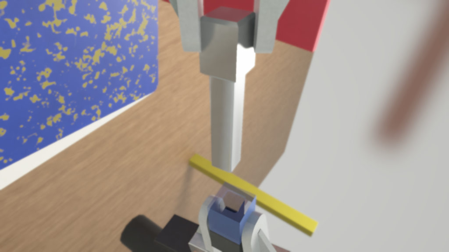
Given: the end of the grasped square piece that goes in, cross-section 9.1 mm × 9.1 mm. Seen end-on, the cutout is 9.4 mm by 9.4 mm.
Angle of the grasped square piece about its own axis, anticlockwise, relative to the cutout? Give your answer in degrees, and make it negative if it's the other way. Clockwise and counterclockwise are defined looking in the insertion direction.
1

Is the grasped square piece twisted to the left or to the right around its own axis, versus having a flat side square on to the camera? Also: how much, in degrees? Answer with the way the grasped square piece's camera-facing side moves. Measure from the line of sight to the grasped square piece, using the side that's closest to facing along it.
28 degrees left

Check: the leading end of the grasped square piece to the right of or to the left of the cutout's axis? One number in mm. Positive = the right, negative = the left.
-2.1

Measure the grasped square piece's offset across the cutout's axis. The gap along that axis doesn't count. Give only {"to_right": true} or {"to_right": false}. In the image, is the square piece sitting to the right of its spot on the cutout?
{"to_right": false}

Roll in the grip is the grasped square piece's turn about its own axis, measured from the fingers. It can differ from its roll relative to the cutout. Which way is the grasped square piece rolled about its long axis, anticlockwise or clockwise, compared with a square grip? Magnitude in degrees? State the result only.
28 degrees clockwise

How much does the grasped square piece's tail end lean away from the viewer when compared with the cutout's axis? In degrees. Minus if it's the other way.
4

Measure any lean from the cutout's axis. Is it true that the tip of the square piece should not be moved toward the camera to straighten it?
Yes

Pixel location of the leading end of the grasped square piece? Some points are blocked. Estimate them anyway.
(226, 162)

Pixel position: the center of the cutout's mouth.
(231, 201)

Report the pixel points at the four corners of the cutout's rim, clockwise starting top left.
(228, 189), (245, 197), (236, 213), (218, 204)

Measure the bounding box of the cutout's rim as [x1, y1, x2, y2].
[218, 189, 245, 213]

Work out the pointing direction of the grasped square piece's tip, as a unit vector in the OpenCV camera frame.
[-0.01, 0.79, 0.61]

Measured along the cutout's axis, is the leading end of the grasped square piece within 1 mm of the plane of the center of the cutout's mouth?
no

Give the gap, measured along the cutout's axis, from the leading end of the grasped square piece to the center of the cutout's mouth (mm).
28.2

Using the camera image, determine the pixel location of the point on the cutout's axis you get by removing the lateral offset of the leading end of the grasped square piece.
(231, 160)

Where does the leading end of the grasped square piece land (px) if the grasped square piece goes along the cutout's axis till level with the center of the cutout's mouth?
(227, 202)
